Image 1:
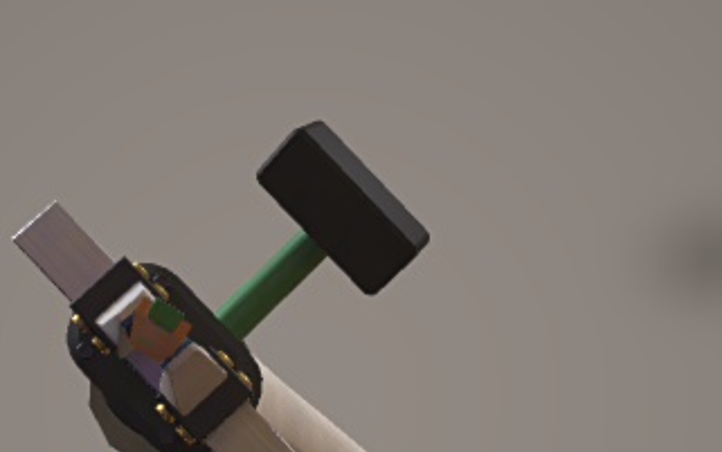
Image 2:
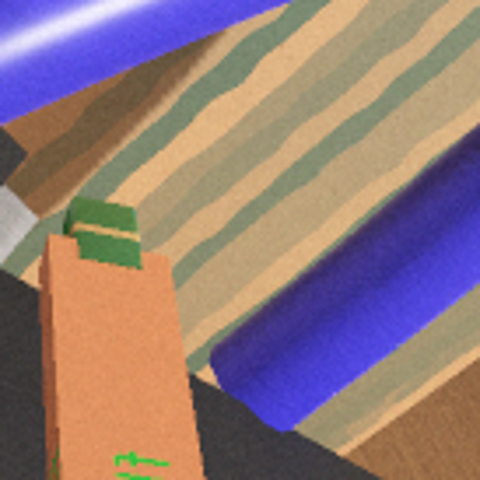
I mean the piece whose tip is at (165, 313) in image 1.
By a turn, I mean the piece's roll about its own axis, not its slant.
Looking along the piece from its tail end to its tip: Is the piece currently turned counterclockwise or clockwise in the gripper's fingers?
Clockwise
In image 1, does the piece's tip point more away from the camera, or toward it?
Toward
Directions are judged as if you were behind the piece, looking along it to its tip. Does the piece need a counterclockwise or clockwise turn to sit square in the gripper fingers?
Counterclockwise
